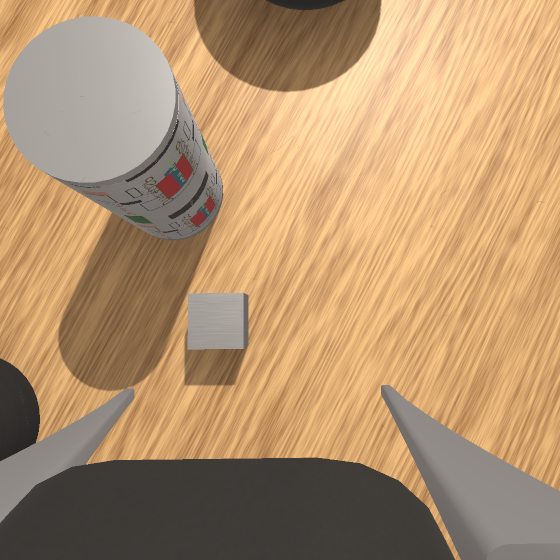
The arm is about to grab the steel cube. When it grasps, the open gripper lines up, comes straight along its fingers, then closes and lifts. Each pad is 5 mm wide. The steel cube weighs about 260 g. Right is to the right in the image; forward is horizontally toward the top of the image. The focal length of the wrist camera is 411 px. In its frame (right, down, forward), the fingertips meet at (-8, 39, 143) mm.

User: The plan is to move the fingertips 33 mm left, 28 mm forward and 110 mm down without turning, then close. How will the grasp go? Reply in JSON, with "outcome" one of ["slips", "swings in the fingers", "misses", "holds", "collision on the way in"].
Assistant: {"outcome": "holds"}

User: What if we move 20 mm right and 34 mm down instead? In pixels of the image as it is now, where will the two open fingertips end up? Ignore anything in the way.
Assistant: (208, 378) and (408, 375)

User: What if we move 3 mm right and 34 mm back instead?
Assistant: (140, 492) and (392, 489)

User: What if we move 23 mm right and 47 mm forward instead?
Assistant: (202, 260) and (443, 256)

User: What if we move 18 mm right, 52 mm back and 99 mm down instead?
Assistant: (225, 451) and (374, 450)

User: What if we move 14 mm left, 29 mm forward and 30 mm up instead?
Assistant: (49, 310) and (354, 305)

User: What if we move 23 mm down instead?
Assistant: (154, 382) and (367, 379)

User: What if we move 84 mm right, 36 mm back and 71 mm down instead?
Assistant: (347, 438) and (515, 436)
